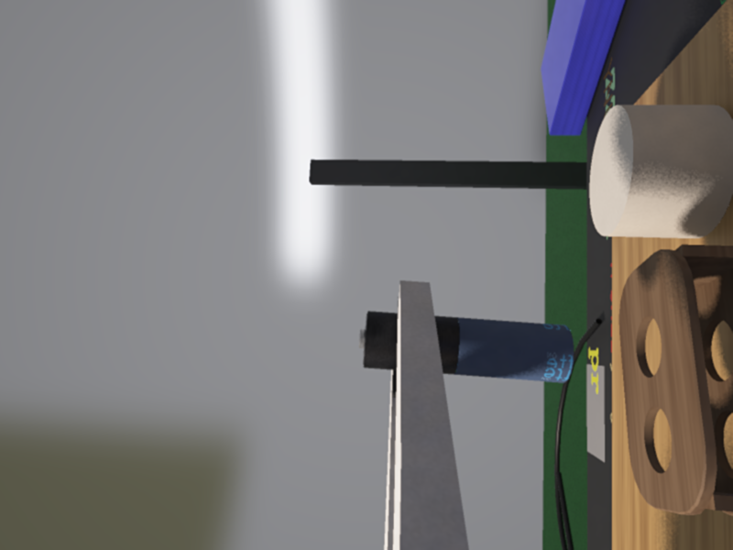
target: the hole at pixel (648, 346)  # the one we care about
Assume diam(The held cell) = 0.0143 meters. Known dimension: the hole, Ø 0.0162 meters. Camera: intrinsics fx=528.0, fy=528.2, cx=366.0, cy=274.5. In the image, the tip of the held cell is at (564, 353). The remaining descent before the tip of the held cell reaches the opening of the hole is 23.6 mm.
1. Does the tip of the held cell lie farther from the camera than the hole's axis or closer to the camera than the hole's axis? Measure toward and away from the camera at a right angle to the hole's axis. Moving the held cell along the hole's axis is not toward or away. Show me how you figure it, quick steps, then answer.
Tip at (564, 353), hole at (648, 346)
Gap along the axis ≈ 23.6 mm
Pushed straight in, it lands at (664, 359)
Its miss has a component of 16.5 px closer to the camera
Scale that way ≈ 1.68 px/mm
Offset = 16.5 / 1.68 = 9.8 mm
Answer: Closer
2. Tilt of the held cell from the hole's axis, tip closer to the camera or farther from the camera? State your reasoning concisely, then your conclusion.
If it were straight, the held cell would be seen about 76° from end-on
It's seen about 70° from end-on
Its tail end leans 76 - 70 = 6° closer to the camera, so its tip points farther from the camera
Answer: Farther
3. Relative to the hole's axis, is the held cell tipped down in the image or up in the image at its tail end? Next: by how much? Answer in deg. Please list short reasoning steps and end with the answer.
Tip at (564, 353)
50 mm back along its center line: (364, 339)
If it were straight, that would be at (365, 343)
The difference has a component of 4.3 px up in the image
At about 3.93 px/mm, that's 4.3 / 3.93 = 1.1 mm
Its tail end leans asin(1.1 / 50) = 1° that way, so its tip points down in the image
Answer: 1° up
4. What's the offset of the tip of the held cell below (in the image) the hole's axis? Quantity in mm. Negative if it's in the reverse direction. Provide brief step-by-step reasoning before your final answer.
Tip at (564, 353), hole at (648, 346)
Gap along the axis ≈ 23.6 mm
Pushed straight in, it lands at (664, 359)
Its miss has a component of 11.6 px down in the image
Scale that way ≈ 3.98 px/mm
Offset = 11.6 / 3.98 = 2.9 mm
Answer: 2.9
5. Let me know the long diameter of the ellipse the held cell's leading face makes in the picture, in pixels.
58
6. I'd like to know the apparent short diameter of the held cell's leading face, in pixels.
21
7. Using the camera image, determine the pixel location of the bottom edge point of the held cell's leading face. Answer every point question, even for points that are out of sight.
(563, 382)
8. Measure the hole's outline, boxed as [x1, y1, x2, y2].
[636, 316, 661, 377]
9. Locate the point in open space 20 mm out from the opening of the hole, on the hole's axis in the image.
(569, 342)
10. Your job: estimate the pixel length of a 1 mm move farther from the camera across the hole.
1.6
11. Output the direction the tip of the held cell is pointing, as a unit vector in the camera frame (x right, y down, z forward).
[1.00, 0.07, -0.02]
